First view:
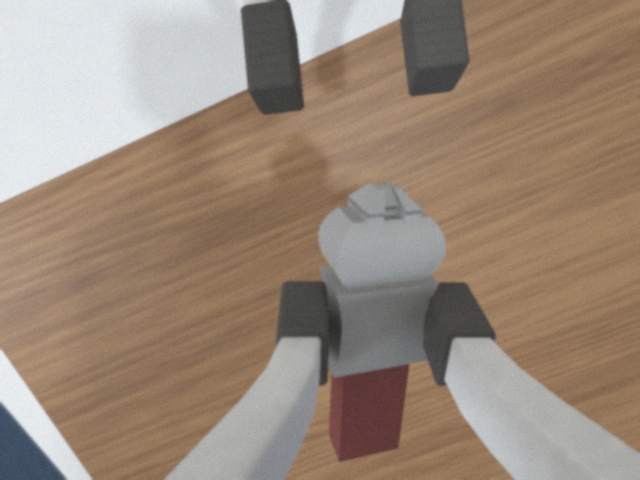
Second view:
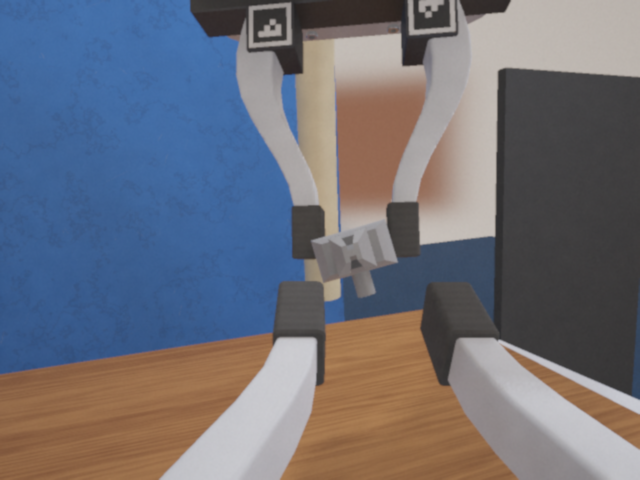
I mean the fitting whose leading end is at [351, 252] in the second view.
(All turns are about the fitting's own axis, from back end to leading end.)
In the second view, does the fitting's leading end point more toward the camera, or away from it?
toward

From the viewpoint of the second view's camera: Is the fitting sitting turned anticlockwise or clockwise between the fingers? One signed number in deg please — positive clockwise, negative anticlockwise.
-14.8

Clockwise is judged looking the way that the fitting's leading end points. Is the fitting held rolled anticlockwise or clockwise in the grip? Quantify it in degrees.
14.8° clockwise
